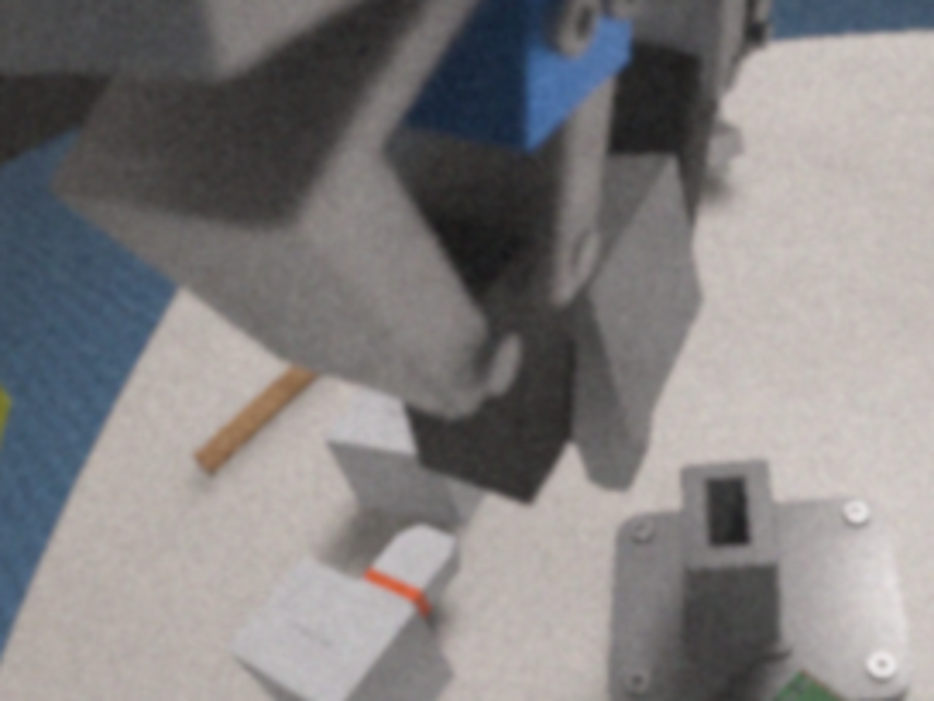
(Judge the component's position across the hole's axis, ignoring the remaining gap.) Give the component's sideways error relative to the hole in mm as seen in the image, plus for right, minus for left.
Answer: -13.8 mm
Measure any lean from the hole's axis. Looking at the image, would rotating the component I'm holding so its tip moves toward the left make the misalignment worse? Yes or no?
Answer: No
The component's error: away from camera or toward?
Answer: Away from the camera.
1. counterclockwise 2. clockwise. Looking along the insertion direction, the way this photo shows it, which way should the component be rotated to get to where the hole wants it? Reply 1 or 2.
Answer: 1
